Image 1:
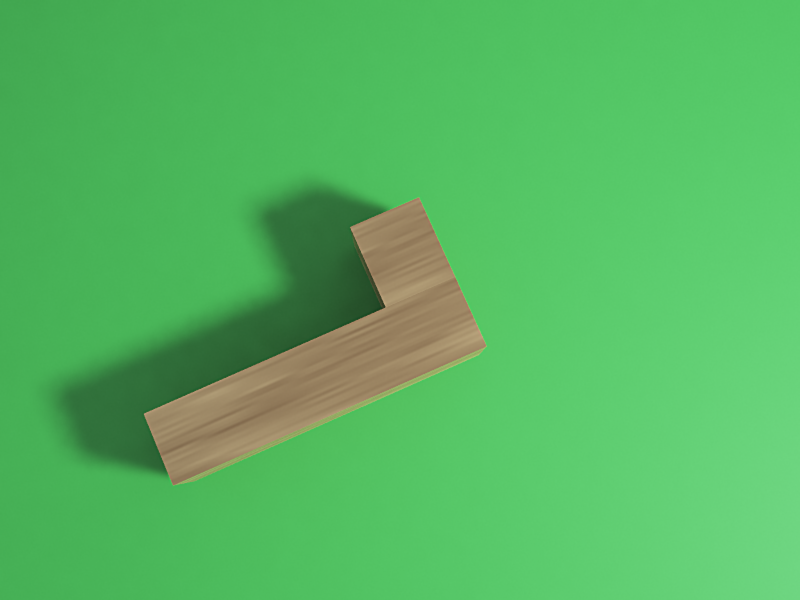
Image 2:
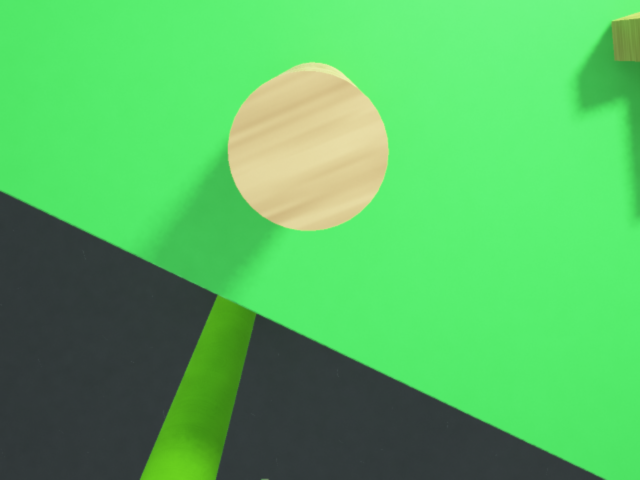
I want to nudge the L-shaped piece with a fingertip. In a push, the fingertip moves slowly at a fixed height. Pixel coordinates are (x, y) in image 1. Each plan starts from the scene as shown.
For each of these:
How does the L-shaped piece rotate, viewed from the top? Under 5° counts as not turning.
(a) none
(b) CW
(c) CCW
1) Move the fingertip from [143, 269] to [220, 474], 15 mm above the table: c
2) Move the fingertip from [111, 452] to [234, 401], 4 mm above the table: a
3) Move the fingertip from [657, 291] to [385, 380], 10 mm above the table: b
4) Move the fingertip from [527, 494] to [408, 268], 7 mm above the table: c
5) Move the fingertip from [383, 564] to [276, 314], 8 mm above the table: b
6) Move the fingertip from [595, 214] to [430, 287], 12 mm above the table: a
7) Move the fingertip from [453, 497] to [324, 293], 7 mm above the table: c
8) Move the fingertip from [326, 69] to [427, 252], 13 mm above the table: b
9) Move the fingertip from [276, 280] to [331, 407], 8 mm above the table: c
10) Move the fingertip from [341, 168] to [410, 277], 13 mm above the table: b
